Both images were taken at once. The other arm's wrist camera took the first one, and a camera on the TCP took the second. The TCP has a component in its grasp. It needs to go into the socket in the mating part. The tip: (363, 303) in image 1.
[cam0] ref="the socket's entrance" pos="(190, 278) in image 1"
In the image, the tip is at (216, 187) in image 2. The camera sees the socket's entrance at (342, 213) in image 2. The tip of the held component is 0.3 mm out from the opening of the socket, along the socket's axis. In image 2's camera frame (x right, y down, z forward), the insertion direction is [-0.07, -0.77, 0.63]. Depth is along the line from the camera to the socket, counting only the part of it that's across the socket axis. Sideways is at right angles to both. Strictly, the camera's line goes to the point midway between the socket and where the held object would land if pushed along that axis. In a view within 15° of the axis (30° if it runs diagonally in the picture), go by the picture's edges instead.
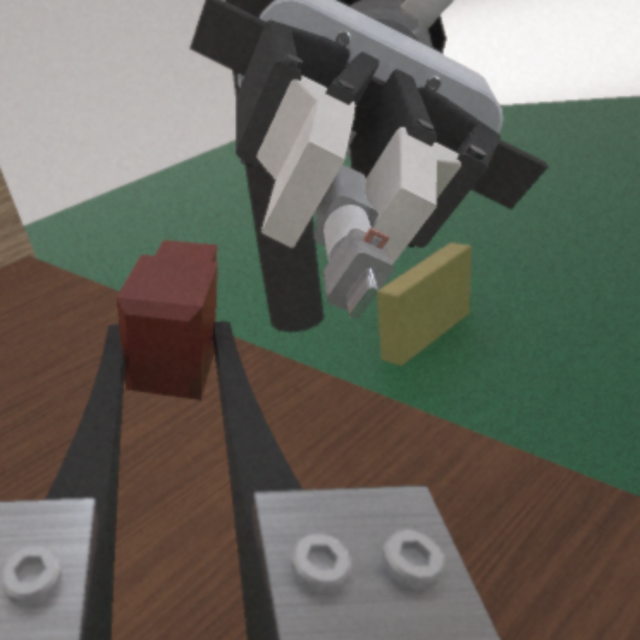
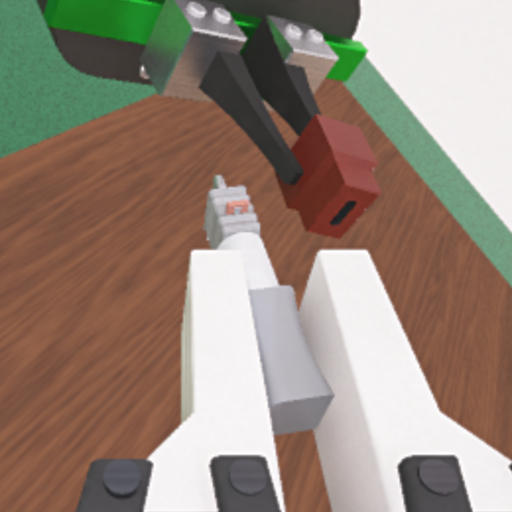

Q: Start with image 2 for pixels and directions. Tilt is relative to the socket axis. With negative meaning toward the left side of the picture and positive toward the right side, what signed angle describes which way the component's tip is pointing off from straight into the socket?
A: -3.2°

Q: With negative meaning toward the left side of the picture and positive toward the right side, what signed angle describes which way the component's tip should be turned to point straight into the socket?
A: +3.2°

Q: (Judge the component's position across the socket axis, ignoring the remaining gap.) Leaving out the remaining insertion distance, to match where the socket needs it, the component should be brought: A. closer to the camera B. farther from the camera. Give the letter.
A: B

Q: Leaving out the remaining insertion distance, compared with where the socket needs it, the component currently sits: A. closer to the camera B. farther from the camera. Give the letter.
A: A
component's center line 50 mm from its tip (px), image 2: (291, 398)
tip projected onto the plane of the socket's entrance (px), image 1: (363, 304)

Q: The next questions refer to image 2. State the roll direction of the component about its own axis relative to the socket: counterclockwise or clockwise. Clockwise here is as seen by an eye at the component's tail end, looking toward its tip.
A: counterclockwise

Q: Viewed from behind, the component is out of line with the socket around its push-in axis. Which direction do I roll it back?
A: Clockwise
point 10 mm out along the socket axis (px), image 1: (200, 253)

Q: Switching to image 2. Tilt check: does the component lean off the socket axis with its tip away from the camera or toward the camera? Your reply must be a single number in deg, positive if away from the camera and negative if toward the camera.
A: -3.6

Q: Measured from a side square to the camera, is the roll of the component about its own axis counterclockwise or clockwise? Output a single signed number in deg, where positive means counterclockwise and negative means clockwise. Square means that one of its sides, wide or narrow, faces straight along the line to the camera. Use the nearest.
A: -19.9
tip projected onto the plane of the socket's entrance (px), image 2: (216, 186)
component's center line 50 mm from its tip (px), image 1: (338, 194)

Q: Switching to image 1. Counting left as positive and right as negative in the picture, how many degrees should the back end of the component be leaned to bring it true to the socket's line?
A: -4.8°

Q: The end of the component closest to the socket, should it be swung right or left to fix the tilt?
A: It should be swung left.
